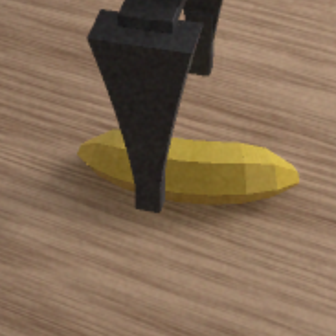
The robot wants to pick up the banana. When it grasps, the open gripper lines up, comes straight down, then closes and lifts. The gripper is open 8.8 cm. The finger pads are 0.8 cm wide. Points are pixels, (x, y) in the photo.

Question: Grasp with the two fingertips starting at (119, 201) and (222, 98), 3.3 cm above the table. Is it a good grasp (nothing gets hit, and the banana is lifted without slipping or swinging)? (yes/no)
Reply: no
